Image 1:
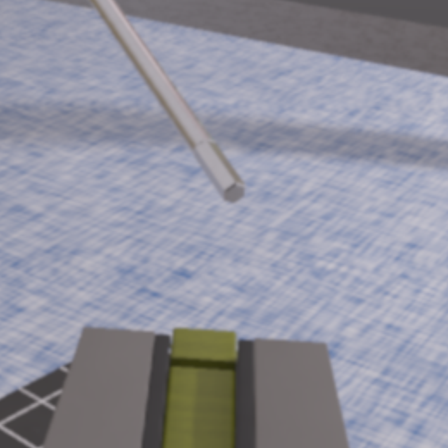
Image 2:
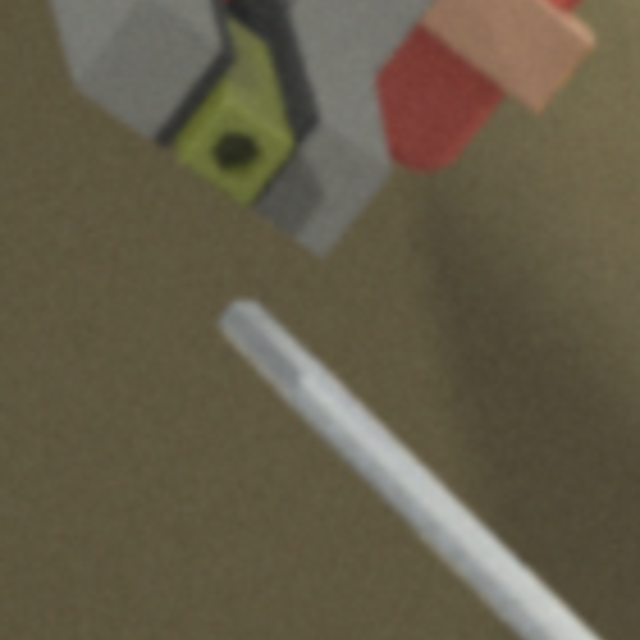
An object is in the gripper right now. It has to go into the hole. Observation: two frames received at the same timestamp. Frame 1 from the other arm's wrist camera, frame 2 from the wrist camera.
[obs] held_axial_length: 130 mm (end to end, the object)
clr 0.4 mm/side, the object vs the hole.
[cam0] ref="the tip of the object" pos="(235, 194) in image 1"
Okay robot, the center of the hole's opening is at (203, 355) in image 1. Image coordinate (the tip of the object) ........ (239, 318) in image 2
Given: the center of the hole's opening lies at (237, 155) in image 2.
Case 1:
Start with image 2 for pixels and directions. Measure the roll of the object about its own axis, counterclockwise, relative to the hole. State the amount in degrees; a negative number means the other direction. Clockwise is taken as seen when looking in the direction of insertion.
-2
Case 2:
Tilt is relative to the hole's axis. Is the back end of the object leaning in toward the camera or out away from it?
away
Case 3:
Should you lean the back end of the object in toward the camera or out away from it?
toward
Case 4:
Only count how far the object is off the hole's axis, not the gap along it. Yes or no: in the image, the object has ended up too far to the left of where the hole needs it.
Yes
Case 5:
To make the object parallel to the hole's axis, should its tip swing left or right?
Right
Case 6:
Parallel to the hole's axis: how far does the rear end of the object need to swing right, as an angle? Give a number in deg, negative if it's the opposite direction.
-23
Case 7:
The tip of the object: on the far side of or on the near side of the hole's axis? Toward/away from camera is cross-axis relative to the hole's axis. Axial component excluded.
Near side
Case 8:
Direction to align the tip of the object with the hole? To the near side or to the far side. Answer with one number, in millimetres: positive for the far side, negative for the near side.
1.7
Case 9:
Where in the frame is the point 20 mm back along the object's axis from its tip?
(389, 468)
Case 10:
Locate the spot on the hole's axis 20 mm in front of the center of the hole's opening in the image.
(261, 256)
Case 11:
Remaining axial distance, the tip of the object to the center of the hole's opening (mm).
34.1 mm
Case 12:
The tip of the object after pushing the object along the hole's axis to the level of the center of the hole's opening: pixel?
(201, 138)
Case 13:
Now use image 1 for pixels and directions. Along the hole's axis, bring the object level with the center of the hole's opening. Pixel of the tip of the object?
(232, 361)
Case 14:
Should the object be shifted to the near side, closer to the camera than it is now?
Yes
